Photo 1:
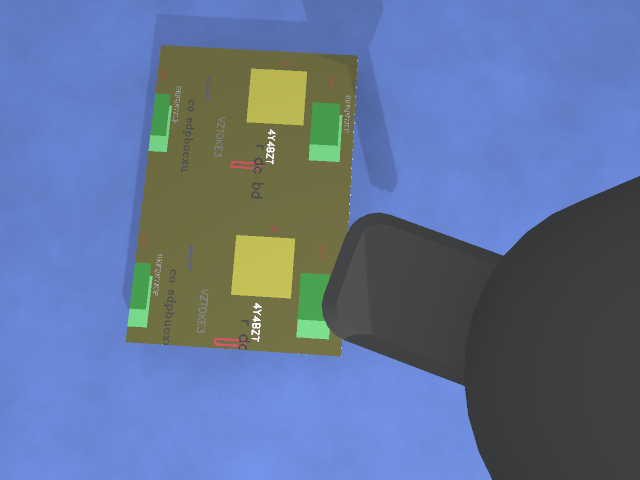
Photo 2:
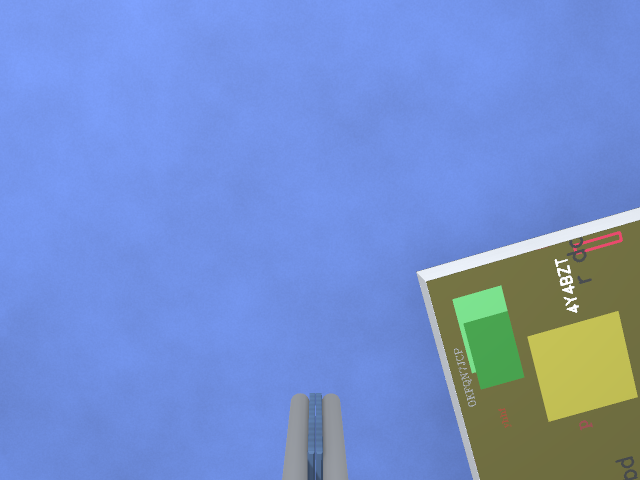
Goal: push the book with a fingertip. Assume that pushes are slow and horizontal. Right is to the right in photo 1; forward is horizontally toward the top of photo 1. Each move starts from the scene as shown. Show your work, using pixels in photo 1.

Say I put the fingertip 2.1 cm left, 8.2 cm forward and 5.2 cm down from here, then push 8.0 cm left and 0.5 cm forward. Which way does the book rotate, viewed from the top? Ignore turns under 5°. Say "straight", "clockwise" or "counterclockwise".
Center of mass: (249, 196)
Path: (386, 201) to (264, 194)
Looking along the push, its line passes 0.2 cm right of the center of mass.
That leaves almost no lever to turn it.
Answer: straight

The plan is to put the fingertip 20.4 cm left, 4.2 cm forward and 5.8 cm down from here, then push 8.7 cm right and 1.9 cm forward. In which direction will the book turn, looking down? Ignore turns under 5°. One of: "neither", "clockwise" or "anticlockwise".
Center of mass: (249, 196)
Path: (108, 264) to (241, 236)
Looking along the push, its line passes 2.4 cm right of the center of mass.
Pushing on the right turns it counterclockwise.
Answer: anticlockwise

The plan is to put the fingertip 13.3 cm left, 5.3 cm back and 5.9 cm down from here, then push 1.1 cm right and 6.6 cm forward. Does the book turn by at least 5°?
Center of mass: (249, 196)
Path: (211, 415) to (231, 308)
Looking along the push, its line passes 0.1 cm right of the center of mass.
That leaves almost no lever to turn it.
Answer: No.

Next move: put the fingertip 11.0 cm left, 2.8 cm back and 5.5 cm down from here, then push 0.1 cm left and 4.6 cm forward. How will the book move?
Center of mass: (249, 196)
Path: (247, 375) to (248, 301)
The line of the push goes through the center of mass.
That leaves almost no lever to turn it.
Answer: It slides along with almost no turn.

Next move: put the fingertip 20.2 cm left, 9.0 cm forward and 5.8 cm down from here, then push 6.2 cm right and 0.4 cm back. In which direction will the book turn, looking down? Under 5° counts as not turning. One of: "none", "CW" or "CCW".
Center of mass: (249, 196)
Path: (115, 192) to (207, 198)
Looking along the push, its line passes 0.2 cm right of the center of mass.
That leaves almost no lever to turn it.
Answer: none

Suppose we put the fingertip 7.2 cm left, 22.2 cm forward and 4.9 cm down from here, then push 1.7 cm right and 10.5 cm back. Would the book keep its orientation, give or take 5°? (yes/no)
Center of mass: (249, 196)
Path: (309, 2) to (335, 148)
Looking along the push, its line passes 6.1 cm left of the center of mass.
Pushing on the left turns it clockwise.
Answer: no
